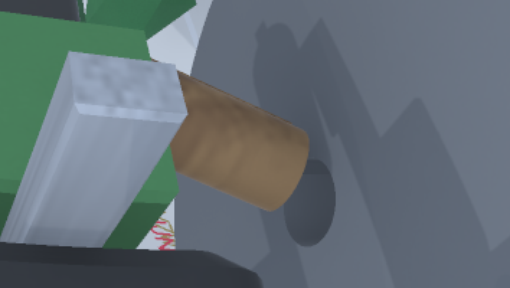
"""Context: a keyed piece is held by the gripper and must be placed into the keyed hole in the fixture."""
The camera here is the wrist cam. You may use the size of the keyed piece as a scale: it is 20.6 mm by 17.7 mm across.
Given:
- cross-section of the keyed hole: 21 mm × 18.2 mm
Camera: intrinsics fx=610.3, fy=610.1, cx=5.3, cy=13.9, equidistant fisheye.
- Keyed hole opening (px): [308, 202]
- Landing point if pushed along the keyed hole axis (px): [305, 170]
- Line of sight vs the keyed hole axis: 53°
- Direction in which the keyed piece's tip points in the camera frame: [0.90, 0.41, -0.11]
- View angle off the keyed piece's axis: 66°
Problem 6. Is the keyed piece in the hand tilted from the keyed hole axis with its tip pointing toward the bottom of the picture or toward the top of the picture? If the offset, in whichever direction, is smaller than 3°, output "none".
Down
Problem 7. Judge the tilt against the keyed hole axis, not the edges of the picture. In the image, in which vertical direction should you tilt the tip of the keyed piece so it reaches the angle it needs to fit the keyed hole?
Up
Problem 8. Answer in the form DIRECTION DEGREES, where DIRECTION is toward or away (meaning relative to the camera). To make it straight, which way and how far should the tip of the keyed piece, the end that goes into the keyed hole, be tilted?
away 9
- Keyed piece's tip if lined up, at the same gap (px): [286, 202]
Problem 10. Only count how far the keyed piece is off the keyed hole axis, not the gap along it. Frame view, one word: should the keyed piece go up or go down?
down
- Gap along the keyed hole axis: 5.5 mm
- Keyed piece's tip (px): [284, 170]
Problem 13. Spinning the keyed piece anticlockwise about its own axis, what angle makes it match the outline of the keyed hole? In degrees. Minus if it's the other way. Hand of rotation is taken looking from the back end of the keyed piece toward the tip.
-1
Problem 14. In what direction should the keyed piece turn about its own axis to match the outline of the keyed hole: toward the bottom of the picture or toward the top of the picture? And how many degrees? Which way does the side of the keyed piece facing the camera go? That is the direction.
1° down
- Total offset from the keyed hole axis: 6.6 mm
